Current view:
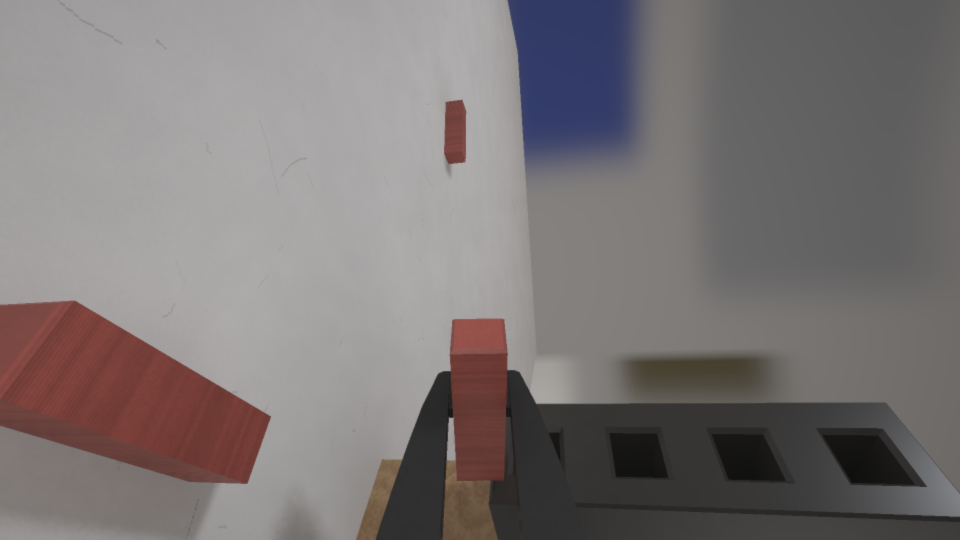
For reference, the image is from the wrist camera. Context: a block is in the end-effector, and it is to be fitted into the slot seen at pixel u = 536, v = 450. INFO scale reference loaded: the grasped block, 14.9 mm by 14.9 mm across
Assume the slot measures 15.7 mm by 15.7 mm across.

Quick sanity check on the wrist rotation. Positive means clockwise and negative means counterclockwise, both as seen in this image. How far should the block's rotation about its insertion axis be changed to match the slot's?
8°

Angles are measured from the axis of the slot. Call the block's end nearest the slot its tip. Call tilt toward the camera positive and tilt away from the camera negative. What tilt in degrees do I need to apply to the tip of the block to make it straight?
-3°

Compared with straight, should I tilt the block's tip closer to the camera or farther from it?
Farther from the camera.

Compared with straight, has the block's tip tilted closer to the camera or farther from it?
Closer to the camera.

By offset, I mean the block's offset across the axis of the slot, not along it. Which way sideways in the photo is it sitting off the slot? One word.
left

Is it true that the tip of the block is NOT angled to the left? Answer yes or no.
no

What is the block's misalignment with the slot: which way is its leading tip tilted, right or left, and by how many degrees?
Left, 8 degrees

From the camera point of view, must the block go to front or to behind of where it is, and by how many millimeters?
To behind, 1.8 mm

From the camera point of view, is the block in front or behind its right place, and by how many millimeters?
In front, 1.8 mm

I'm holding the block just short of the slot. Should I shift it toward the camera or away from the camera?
I should shift it away from the camera.
